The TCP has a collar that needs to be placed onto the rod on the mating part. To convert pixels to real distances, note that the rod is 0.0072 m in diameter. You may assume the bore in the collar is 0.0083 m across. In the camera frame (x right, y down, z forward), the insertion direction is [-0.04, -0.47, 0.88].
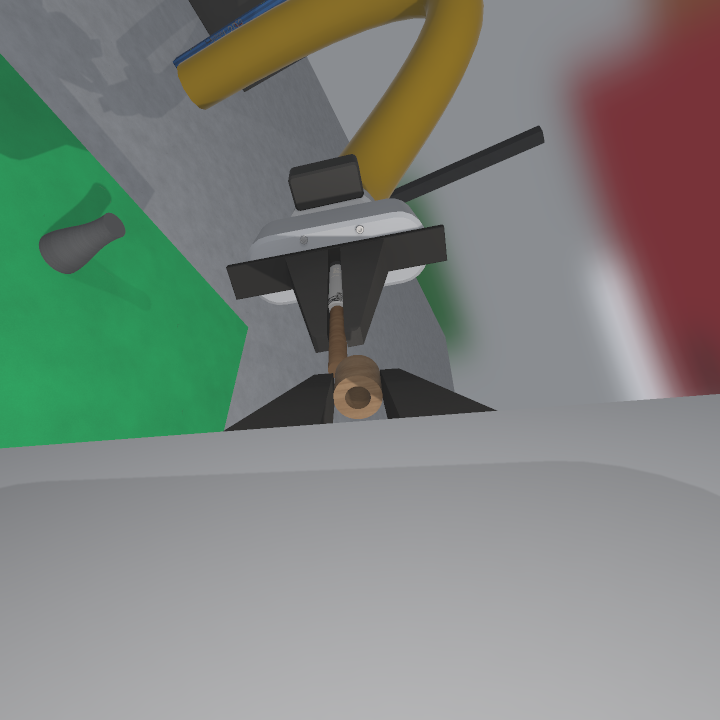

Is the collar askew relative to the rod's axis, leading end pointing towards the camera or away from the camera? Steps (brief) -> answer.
If it were straight, the collar would be seen about 30° from end-on
It's seen about 26° from end-on
Its back end leans 30 - 26 = 4° towards the camera, so its leading end points away from the camera
So: away
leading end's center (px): (357, 375)
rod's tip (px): (337, 370)
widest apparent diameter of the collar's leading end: 45 px
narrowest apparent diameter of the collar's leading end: 40 px
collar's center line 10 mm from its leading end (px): (357, 388)
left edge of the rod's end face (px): (328, 370)
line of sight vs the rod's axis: 29°
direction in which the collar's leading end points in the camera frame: [-0.01, -0.41, 0.91]
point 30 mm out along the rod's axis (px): (338, 418)
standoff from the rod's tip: 4.7 mm
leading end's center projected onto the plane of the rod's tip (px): (357, 368)
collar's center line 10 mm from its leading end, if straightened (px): (358, 390)
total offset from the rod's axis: 7.0 mm
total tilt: 4°
